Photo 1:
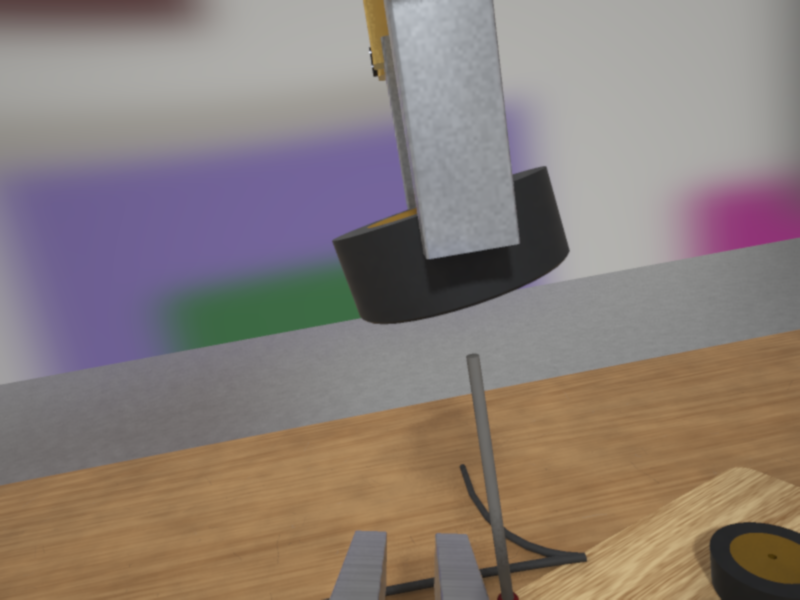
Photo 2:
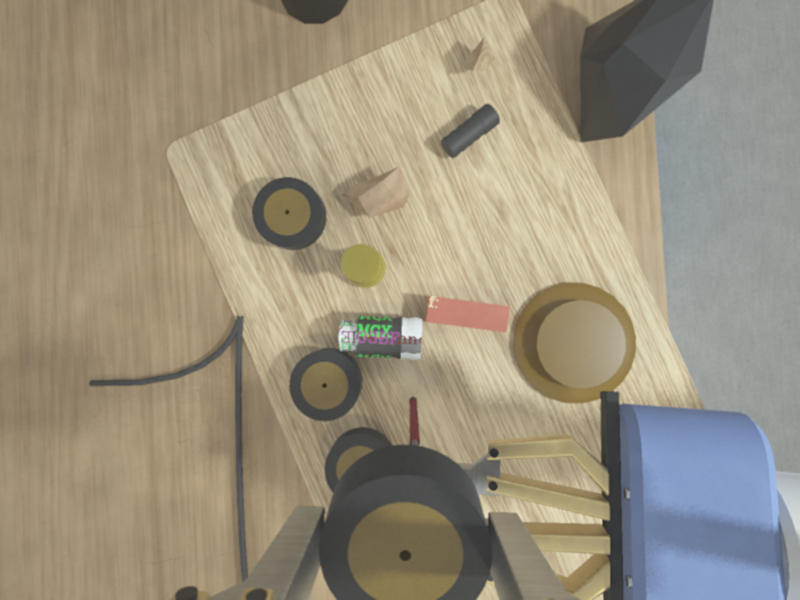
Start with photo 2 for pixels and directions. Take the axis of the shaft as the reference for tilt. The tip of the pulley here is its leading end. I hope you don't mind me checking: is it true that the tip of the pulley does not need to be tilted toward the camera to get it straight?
Yes

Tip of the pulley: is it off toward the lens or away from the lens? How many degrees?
Toward the lens, 9.6°

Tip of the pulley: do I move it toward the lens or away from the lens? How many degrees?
Away from the lens, 9.6°

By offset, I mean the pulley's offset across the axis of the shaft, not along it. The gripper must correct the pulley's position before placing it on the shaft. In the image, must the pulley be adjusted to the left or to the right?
To the right
